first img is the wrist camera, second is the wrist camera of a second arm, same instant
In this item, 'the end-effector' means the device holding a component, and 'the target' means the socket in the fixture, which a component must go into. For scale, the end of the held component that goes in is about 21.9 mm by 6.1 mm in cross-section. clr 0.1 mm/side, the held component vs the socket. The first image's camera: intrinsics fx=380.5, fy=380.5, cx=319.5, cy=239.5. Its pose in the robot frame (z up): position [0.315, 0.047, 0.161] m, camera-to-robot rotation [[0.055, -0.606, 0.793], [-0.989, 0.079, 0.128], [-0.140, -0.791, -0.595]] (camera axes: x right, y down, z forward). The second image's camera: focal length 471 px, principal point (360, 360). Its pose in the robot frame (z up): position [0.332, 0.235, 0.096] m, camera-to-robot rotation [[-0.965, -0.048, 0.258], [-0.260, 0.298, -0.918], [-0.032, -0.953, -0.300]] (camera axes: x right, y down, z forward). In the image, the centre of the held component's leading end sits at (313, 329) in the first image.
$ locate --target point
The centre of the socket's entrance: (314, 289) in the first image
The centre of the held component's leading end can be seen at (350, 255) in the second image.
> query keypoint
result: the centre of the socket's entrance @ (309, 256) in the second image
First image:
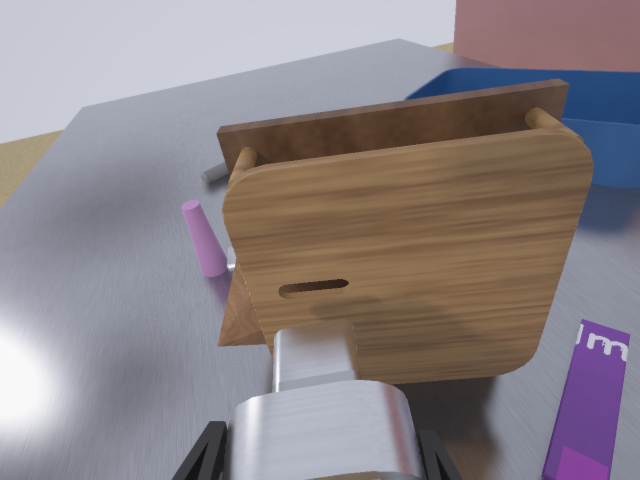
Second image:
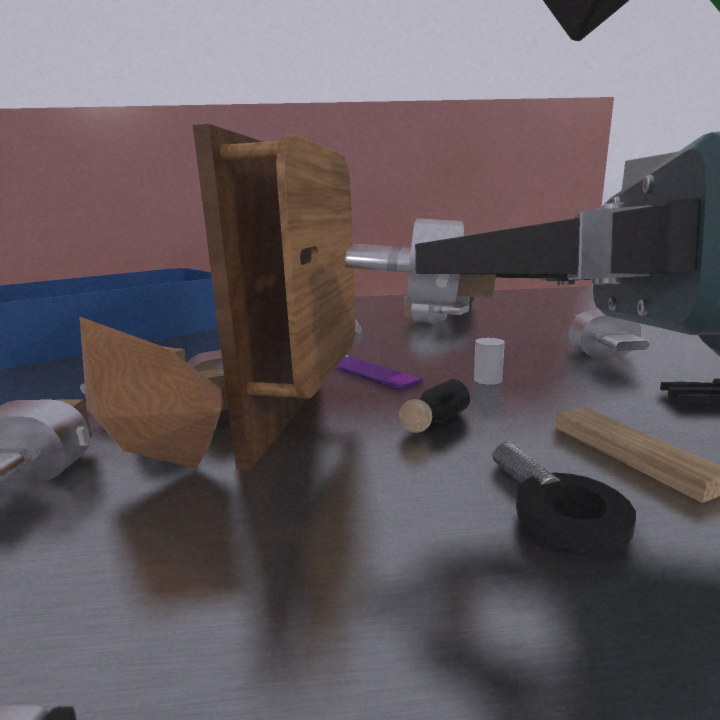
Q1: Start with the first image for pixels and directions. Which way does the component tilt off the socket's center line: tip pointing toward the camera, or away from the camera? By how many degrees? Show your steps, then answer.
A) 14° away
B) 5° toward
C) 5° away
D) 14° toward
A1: If it were straight, the component would be seen about 50° from end-on
It's seen about 55° from end-on
Its rear end leans 55 - 50 = 5° away from the camera, so its tip points toward the camera
Final answer: B
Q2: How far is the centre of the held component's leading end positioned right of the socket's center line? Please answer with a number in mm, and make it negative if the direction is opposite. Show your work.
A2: Tip at (313, 329), socket at (314, 289)
Gap along the axis ≈ 15.7 mm
Pushed straight in, it lands at (314, 289)
Its miss has a component of 0.1 px right
Scale that way ≈ 3.29 px/mm
Offset = 0.1 / 3.29 = 0.0 mm
Final answer: 0.0
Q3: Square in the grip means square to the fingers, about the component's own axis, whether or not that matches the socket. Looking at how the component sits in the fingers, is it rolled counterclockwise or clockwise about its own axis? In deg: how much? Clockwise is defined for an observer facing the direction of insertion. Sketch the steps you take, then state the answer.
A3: Across its tip, its midline runs from (277, 336) to (350, 323)
Square in the fingers, that would run from (275, 331) to (351, 328)
So it's rolled about 13° counterclockwise
Final answer: 13° counterclockwise
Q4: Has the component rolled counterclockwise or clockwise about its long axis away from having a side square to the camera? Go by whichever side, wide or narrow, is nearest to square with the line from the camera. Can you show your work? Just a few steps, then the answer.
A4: Across its tip, its midline runs from (277, 336) to (350, 323)
Square to the camera, that would run from (275, 332) to (351, 327)
So it's rolled about 11° counterclockwise
Final answer: Counterclockwise
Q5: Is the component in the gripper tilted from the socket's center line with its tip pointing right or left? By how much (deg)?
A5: 4° left
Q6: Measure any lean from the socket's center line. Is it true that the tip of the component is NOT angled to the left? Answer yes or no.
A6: no
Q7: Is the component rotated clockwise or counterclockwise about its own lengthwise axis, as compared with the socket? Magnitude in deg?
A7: 5° counterclockwise
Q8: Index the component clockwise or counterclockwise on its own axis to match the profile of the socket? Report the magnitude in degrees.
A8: 5° clockwise
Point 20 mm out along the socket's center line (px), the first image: (313, 343)
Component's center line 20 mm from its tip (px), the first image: (317, 402)
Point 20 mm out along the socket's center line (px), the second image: (361, 255)
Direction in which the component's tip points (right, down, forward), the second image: [-0.99, -0.10, 0.13]
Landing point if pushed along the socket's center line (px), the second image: (309, 255)
